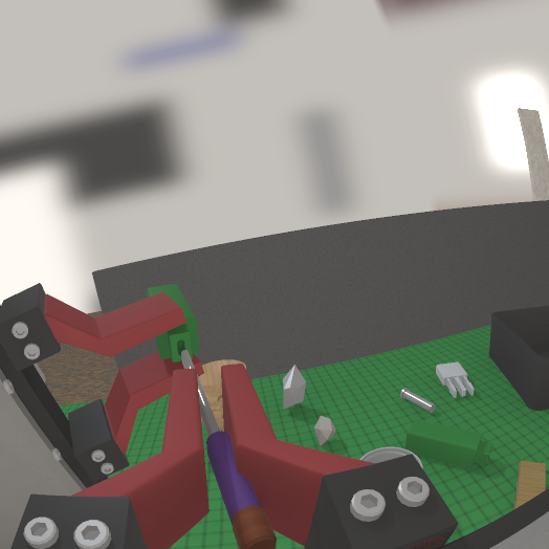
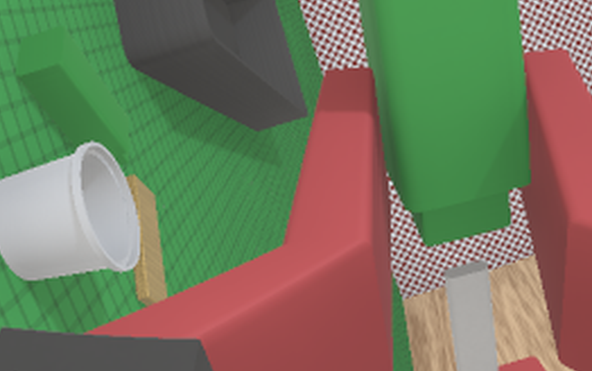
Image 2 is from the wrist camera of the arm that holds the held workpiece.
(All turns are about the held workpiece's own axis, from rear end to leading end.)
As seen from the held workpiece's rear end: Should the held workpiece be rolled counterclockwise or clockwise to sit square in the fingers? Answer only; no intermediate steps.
Clockwise
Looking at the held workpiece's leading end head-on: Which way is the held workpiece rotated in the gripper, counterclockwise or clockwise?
Clockwise
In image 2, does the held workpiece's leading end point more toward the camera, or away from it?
Away
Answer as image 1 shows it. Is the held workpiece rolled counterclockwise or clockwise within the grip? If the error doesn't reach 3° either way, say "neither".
Clockwise
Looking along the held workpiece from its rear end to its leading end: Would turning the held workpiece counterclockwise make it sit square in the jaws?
No
